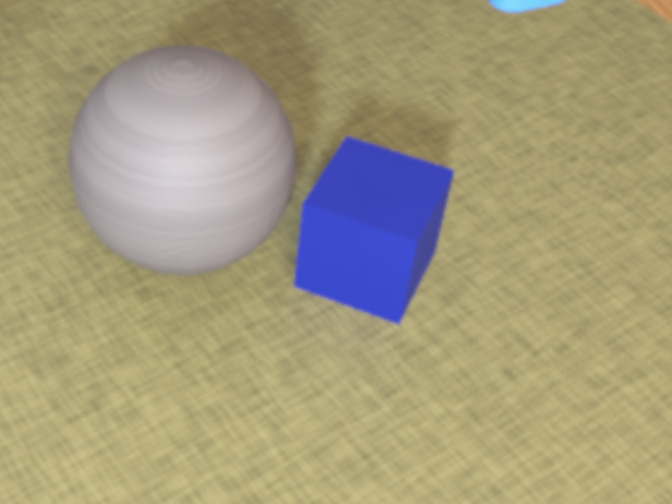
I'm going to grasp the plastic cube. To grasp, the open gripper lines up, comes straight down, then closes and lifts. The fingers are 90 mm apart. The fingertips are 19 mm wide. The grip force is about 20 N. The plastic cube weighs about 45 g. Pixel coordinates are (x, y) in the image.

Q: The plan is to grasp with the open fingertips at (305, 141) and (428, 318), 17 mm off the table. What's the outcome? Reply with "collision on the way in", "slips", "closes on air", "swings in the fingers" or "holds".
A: holds
